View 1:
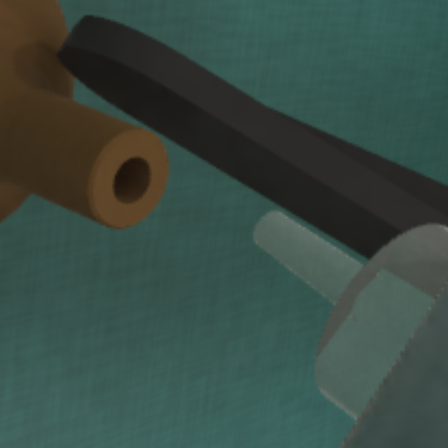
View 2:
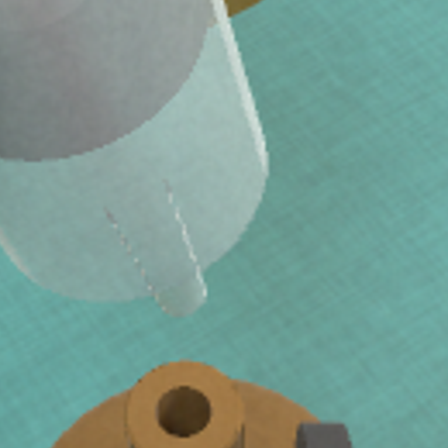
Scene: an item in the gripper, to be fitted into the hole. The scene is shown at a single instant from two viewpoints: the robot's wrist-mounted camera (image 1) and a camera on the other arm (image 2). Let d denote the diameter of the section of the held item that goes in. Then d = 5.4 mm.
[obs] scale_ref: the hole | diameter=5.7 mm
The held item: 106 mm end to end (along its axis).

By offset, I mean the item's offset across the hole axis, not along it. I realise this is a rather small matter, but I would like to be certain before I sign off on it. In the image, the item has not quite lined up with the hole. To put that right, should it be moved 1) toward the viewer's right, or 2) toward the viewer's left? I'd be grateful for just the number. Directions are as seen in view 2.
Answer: 2
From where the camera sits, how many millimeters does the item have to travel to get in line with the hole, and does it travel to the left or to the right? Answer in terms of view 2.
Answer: 1 mm, to the left
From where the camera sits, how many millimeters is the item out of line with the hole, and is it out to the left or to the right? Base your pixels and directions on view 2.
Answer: 1 mm, to the right
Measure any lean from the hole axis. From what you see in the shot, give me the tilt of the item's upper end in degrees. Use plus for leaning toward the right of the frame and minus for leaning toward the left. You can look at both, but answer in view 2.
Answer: -11°
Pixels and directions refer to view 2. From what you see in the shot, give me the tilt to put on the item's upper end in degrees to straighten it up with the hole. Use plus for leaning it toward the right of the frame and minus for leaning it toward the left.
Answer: 11°
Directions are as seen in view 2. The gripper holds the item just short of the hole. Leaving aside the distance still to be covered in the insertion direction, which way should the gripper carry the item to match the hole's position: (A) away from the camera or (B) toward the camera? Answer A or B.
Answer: B
